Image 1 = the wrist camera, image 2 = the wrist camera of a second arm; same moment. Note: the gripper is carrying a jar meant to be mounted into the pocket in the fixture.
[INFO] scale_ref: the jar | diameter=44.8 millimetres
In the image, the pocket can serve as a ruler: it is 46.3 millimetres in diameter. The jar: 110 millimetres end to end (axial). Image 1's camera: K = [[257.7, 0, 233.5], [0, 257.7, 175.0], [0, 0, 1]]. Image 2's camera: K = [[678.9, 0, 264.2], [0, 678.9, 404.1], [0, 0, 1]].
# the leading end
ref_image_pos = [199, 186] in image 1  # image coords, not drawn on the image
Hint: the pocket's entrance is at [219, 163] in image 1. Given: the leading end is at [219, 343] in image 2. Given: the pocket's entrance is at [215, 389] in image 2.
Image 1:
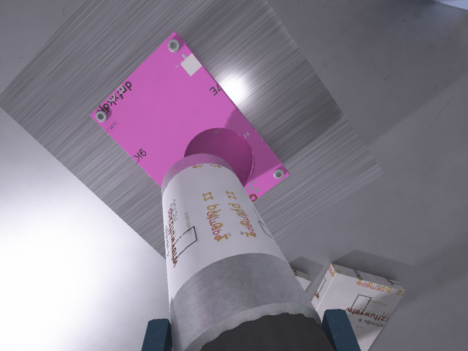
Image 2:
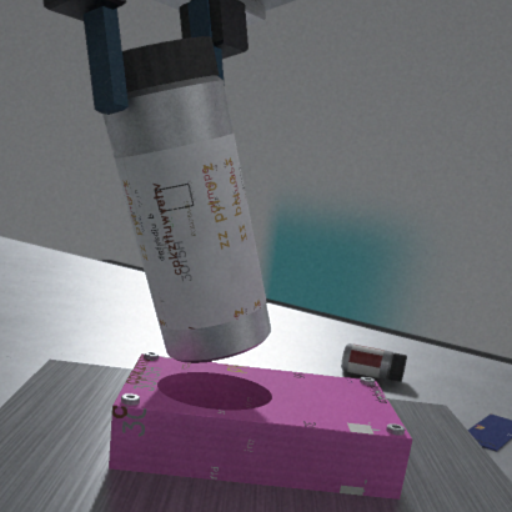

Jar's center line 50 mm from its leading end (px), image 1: [217, 243]
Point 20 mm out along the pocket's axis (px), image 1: [217, 173]
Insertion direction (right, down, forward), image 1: [-0.01, -0.31, 0.95]
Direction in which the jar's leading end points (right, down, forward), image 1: [-0.27, -0.47, 0.84]
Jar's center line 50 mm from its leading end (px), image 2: [191, 223]
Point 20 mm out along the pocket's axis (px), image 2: [220, 341]
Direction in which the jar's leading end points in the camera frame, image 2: [0.19, 0.89, 0.41]
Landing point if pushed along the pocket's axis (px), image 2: [215, 378]
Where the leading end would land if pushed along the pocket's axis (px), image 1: [202, 178]
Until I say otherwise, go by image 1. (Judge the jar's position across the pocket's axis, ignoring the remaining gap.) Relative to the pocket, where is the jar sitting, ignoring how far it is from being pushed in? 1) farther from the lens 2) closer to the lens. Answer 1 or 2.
1
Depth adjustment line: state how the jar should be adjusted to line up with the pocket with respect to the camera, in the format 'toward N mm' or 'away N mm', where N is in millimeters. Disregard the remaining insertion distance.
toward 13 mm
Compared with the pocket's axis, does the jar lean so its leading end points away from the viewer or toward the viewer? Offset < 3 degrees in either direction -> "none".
Toward
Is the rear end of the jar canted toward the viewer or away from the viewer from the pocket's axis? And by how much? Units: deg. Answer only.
Away, 6.6 degrees
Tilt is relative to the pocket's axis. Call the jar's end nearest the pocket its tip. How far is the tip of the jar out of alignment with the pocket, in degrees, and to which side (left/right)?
17.9 degrees, left
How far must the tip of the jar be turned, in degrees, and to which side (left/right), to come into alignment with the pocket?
17.9 degrees, right
